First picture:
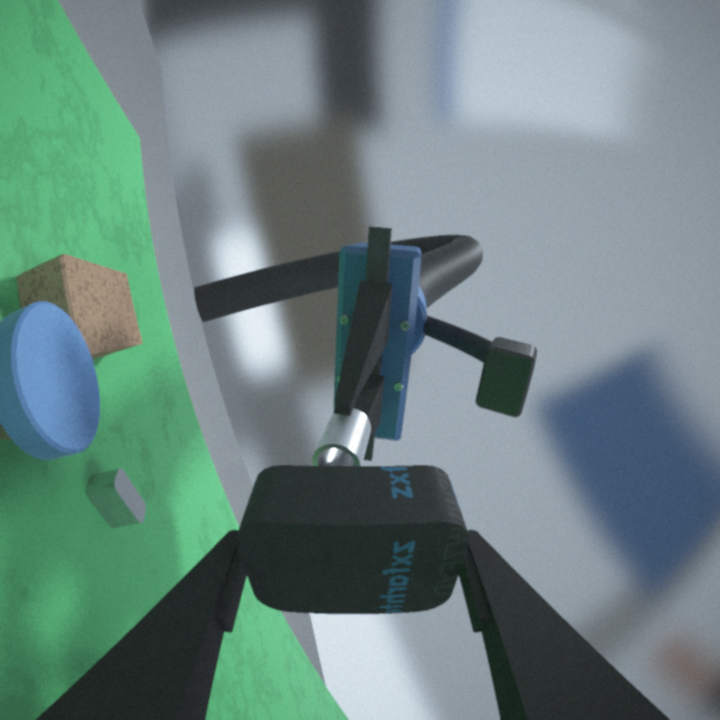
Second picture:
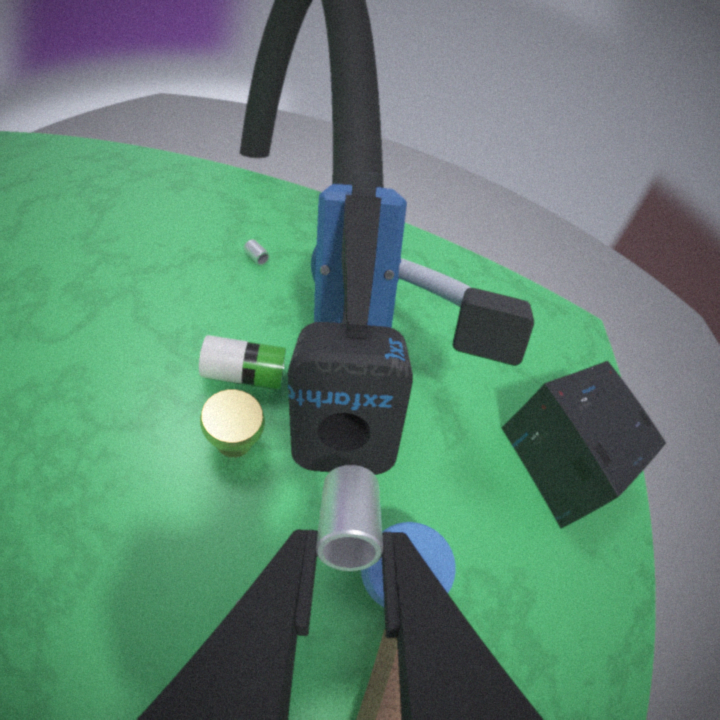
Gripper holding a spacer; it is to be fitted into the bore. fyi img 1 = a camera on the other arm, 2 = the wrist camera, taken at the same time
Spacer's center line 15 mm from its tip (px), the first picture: (345, 437)
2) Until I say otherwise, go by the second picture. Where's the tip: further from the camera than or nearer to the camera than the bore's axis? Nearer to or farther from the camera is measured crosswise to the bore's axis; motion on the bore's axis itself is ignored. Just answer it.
Further
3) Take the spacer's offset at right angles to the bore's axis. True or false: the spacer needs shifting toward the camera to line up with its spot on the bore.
True
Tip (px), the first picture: (336, 464)
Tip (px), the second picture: (351, 486)
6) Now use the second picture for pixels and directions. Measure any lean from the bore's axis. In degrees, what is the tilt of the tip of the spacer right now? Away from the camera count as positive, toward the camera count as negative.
+10.0°
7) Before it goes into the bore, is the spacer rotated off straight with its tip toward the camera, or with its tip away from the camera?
It's rotated with its tip away from the camera.
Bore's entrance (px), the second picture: (344, 433)
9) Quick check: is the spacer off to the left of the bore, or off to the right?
It's off to the right.
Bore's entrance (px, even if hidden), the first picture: (341, 516)
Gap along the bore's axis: 18 mm
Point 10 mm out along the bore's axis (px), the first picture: (342, 490)
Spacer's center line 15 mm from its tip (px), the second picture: (350, 528)
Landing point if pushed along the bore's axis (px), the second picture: (352, 438)
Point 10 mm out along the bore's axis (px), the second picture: (342, 457)
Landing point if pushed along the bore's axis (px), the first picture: (333, 508)
